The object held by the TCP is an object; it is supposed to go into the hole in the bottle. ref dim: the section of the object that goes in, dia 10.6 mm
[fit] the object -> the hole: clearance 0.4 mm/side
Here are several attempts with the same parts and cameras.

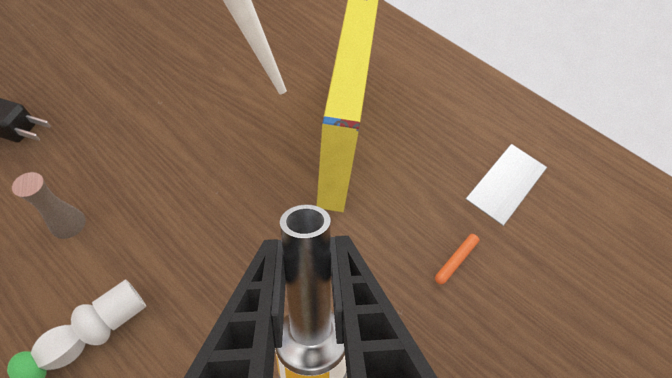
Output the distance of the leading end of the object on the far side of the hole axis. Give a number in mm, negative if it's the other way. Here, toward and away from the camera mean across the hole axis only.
9.8
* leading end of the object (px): [283, 92]

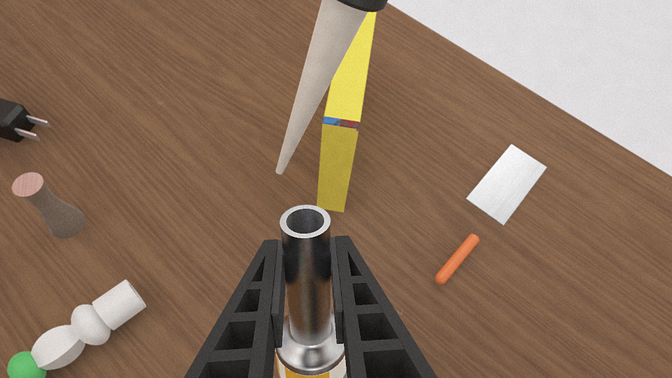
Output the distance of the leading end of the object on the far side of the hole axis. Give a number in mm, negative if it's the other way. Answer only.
5.2
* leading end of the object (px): [279, 171]

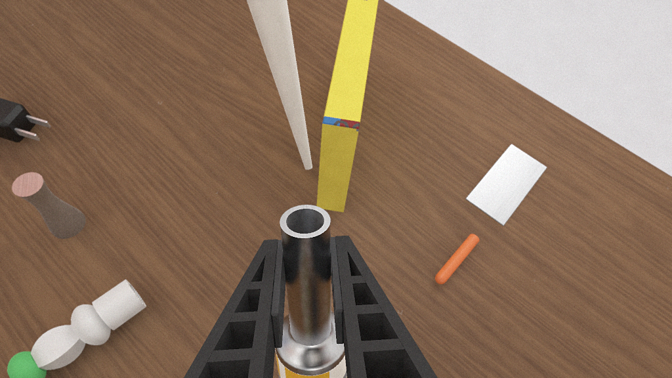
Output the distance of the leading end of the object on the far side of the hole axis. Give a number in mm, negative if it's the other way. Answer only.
3.4
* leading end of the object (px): [308, 168]

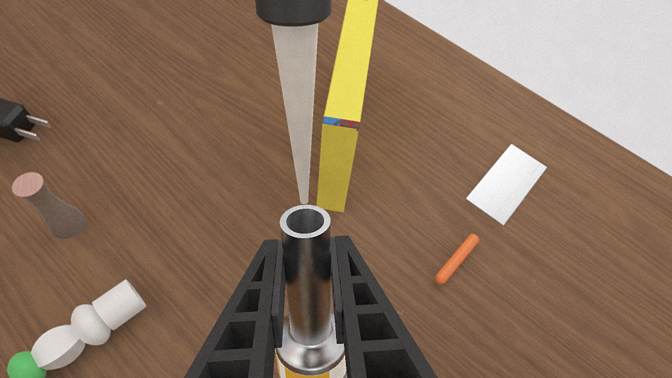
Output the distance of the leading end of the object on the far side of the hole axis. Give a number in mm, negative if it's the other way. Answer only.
0.0
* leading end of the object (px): [304, 201]
